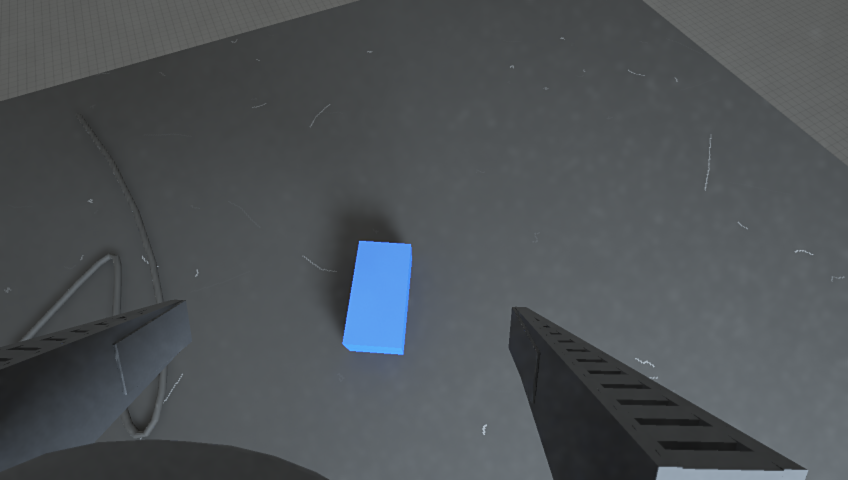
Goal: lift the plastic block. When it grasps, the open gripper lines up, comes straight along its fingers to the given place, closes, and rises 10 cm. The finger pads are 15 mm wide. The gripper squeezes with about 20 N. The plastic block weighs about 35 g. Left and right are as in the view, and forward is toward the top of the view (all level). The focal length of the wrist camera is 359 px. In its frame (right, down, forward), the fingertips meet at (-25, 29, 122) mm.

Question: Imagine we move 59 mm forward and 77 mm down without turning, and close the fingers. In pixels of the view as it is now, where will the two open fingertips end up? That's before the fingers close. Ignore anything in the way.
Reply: (291, 253) and (471, 256)

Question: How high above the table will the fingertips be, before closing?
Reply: 10 mm

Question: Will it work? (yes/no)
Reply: yes
